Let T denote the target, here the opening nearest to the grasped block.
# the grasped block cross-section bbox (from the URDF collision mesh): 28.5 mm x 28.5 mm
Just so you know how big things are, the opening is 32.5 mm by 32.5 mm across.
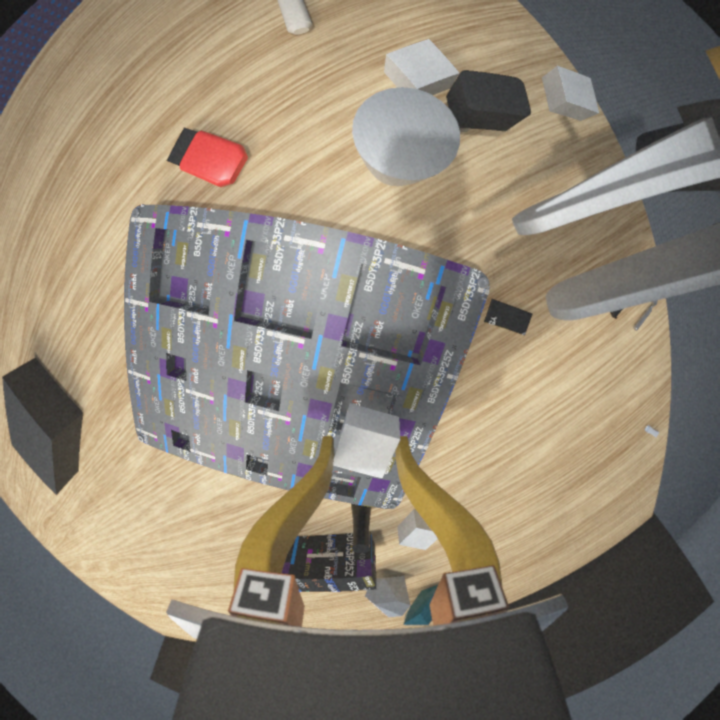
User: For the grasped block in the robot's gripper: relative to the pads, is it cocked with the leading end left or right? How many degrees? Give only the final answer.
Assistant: 5° right
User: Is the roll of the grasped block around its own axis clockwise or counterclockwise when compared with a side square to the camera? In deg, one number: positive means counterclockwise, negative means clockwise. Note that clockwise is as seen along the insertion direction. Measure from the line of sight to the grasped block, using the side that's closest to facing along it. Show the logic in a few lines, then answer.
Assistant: Across its leading end, its midline runs from (343,423) to (390,436)
Square to the camera, that would run from (342,427) to (391,432)
So it's rolled about 12° clockwise
=> -12
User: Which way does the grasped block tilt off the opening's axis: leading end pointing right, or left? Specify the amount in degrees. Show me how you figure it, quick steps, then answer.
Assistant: Leading end at (367,430)
20 mm back along its center line: (364,451)
If it were straight, that would be at (367,452)
The difference has a component of 2.7 px left
At about 1.93 px/mm, that's 2.7 / 1.93 = 1.4 mm
Its back end leans asin(1.4 / 20) = 4° that way, so its leading end points right
=> 4° right
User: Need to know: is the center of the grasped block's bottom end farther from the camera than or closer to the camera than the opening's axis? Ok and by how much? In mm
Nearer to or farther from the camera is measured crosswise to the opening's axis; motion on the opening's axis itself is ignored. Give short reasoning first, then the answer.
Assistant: Leading end at (367,430), opening at (363,415)
Gap along the axis ≈ 10.0 mm
Pushed straight in, it lands at (367,420)
Its miss has a component of 5.6 px farther from the camera
Scale that way ≈ 1.39 px/mm
Offset = 5.6 / 1.39 = 4.0 mm
=> 4.0 mm farther
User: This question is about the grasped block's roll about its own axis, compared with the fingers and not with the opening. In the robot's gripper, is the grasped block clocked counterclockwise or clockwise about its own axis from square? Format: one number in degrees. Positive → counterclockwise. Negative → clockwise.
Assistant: -16
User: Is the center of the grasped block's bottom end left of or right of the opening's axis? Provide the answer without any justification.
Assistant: right
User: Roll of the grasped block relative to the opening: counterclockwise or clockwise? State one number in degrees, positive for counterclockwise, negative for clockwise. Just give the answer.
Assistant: -2
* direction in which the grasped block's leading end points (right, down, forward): [0.08, -0.36, 0.93]
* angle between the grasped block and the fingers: 5°
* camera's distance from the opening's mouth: 18.0 cm
